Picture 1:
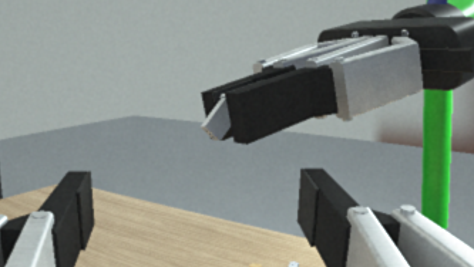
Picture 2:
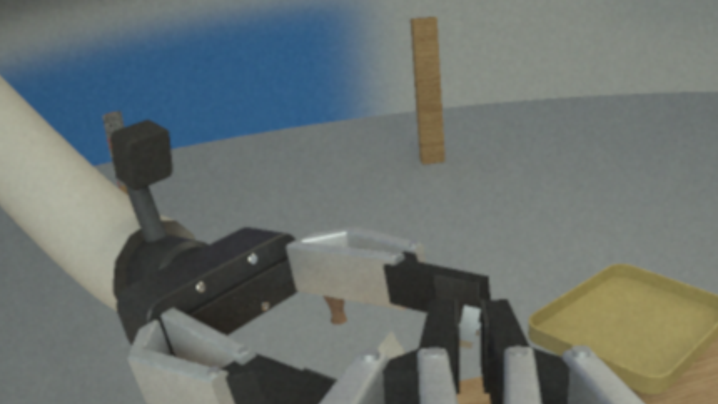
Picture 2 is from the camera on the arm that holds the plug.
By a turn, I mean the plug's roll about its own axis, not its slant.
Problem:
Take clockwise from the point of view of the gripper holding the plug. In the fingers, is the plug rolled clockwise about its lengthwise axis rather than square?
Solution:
yes
